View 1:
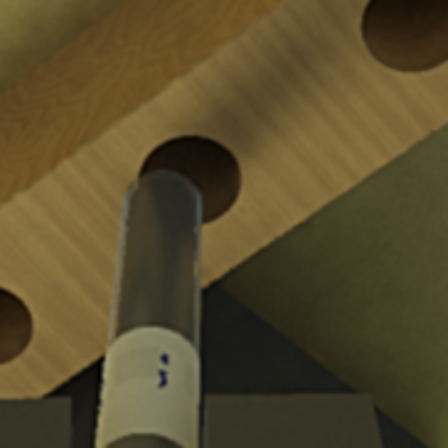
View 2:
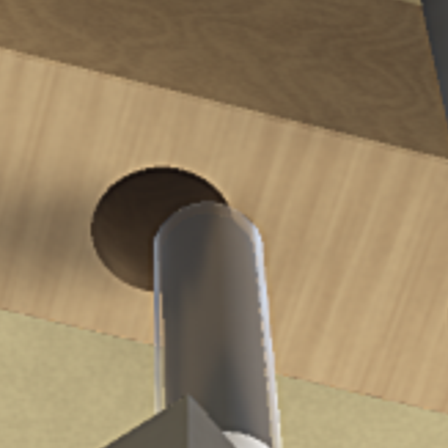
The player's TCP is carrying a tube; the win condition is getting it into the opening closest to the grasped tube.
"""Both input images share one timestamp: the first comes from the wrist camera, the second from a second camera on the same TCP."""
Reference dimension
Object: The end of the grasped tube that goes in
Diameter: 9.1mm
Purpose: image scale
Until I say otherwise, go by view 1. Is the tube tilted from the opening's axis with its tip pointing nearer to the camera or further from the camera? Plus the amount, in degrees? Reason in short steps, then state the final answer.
If it were straight, the tube would be seen about 30° from end-on
It's seen about 30° from end-on
Its tail end leans 30 - 30 = 0°
Answer: 0 degrees
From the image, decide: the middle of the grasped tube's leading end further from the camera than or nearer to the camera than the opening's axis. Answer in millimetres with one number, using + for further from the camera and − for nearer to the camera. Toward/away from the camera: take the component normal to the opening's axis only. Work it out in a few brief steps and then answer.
View 1: tip at (163, 201), opening at (189, 181)
View 2: tip at (207, 244), opening at (163, 230)
Let g be the gap along the axis, d the offset away from view 1's camera, and s the offset to the right in view 1
s ≈ -3.2 mm
In view 1 it looks 2.0 mm out along the axis: 0.49 g + 0.87 d + 0.02 s = 2.0
In view 2 it looks 1.0 mm out along the axis: 0.48 g - 0.58 d - 0.66 s = 1.0
Solving: g = 0.3 mm, d = 2.2 mm
Answer: 2.2
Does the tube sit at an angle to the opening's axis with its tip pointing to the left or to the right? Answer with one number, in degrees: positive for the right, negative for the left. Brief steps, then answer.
Tip at (163, 201)
30 mm back along its center line: (153, 353)
If it were straight, that would be at (169, 354)
The difference has a component of 16.6 px to the left
At about 10.19 px/mm, that's 16.6 / 10.19 = 1.6 mm
Its tail end leans asin(1.6 / 30) = 3° that way, so its tip points to the right
Answer: 3
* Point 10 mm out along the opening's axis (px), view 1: (193, 226)
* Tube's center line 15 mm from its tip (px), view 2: (213, 346)
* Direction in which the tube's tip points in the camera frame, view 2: [-0.04, -0.48, 0.88]
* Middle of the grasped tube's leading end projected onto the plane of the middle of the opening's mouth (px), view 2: (207, 242)
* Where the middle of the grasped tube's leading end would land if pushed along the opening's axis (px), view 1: (163, 199)
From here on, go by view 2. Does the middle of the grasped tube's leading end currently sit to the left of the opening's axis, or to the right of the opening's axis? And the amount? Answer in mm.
3.7 mm right
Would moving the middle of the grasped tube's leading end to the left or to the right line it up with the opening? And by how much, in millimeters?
3.7 mm left
